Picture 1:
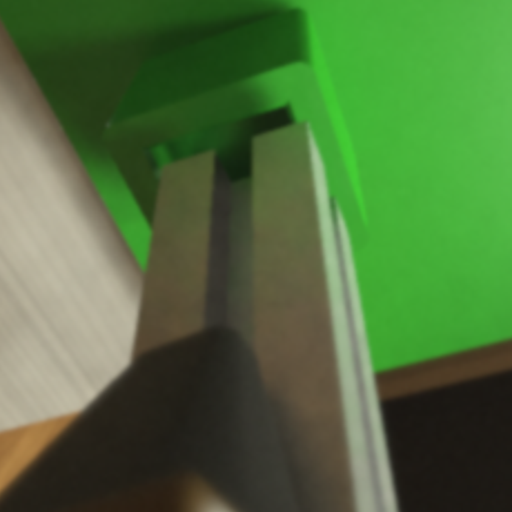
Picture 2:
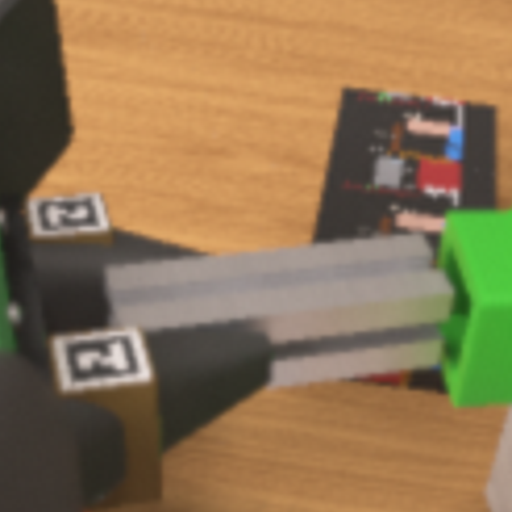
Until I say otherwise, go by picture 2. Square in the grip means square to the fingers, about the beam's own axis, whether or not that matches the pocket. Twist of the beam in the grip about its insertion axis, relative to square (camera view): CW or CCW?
CW

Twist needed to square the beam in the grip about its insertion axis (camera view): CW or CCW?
CCW

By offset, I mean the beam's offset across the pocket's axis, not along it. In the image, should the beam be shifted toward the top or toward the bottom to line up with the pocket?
Toward the bottom

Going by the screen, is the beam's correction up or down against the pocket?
The correction is down on the screen.

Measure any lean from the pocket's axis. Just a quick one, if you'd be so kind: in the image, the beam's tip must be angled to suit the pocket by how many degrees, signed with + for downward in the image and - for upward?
+4.8°

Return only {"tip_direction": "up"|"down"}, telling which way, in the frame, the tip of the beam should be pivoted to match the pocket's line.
{"tip_direction": "down"}

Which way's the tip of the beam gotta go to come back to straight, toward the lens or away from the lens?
Toward

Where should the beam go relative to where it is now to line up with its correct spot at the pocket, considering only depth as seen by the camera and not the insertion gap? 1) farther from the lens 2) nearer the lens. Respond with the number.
1

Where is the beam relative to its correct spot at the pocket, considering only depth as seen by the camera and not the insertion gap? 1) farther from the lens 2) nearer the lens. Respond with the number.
2
